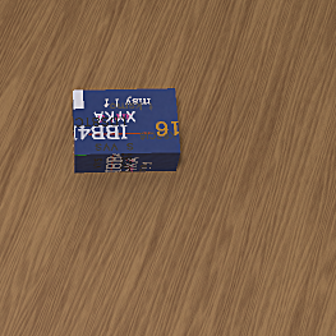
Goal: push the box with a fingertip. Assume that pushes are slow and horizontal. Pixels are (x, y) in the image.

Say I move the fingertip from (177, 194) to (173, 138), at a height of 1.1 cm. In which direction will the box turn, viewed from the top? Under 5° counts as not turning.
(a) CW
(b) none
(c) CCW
c
